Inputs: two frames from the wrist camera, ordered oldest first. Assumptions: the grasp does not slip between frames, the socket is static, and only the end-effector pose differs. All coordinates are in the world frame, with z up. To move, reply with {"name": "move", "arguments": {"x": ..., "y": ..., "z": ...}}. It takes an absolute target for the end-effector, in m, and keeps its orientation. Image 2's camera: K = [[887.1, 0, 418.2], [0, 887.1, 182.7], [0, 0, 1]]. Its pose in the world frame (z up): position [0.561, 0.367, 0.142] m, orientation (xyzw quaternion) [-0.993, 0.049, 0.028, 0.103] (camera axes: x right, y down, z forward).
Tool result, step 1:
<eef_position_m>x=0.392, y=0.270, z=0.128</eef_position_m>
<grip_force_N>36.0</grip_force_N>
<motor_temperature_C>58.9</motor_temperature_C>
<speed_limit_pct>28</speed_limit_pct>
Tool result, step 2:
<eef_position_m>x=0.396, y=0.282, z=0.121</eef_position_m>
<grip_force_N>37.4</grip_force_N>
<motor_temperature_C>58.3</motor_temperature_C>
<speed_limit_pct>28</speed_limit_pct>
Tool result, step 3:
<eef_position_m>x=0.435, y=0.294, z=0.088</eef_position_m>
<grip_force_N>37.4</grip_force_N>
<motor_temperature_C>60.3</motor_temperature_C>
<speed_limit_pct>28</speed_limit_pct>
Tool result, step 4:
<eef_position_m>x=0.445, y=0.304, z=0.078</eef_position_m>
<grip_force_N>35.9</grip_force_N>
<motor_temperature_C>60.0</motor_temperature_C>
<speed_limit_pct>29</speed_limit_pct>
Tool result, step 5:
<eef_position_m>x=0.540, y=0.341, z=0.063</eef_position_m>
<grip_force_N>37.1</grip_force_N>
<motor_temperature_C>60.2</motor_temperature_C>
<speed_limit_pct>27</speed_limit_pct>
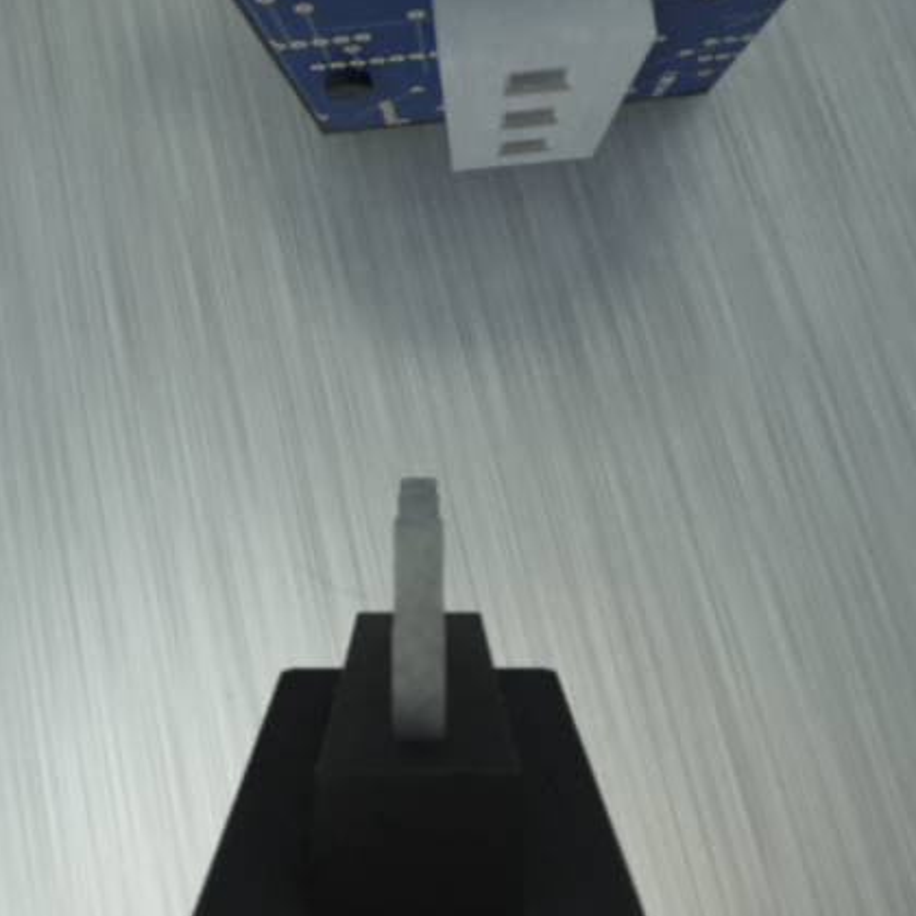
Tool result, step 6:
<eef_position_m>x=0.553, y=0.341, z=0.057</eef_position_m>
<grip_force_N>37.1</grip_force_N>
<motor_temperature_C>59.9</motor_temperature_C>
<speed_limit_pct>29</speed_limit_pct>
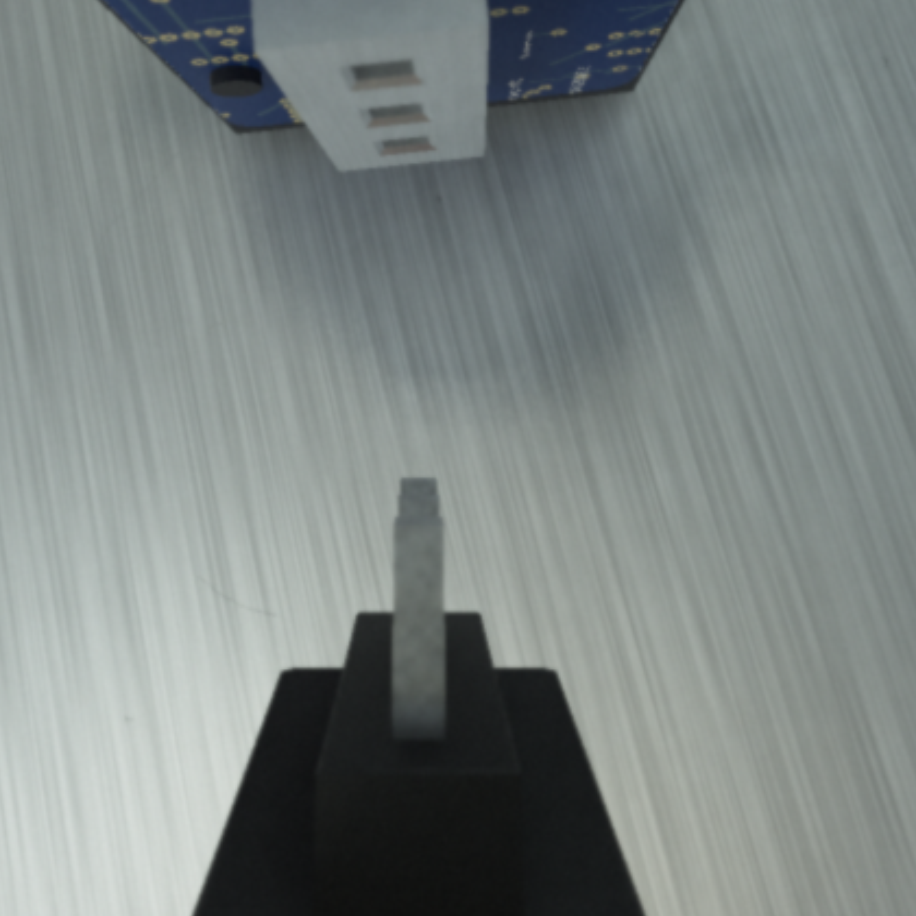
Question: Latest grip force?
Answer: 37.1 N
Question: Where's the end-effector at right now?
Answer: x=0.553, y=0.341, z=0.057
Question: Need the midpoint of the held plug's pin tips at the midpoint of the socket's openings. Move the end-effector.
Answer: {"name": "move", "arguments": {"x": 0.554, "y": 0.376, "z": 0.056}}
